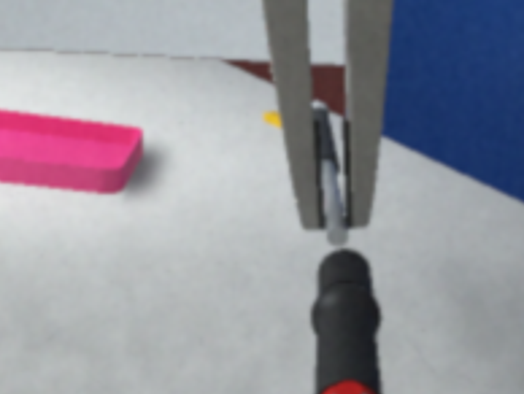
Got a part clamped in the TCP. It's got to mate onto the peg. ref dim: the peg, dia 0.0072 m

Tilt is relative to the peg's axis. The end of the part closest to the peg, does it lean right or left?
It leans right.
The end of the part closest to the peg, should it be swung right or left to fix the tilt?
It should be swung left.
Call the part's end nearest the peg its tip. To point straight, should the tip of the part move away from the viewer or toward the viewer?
toward
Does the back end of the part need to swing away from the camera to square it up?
Yes
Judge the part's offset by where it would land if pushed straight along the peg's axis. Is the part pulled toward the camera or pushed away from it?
pulled
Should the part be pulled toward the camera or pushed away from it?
pushed
